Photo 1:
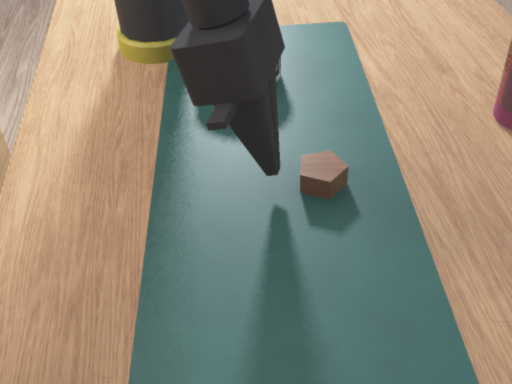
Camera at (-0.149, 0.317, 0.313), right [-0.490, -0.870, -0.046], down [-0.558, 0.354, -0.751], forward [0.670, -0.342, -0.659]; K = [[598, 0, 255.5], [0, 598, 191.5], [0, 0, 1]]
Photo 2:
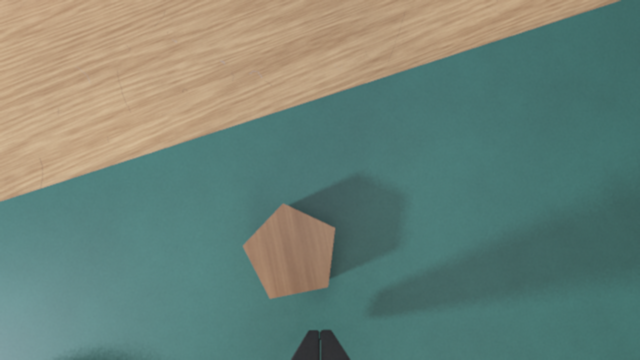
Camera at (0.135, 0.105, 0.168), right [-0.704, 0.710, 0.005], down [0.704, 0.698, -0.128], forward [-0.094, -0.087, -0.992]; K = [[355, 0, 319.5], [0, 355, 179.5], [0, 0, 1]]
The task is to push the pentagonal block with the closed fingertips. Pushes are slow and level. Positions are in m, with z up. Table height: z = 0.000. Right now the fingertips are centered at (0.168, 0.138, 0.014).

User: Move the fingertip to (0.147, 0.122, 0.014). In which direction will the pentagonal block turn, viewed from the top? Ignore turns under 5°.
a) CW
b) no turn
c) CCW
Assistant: c

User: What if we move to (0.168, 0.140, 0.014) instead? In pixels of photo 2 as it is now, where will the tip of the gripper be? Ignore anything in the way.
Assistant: (323, 342)

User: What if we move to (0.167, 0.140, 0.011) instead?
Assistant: (323, 337)
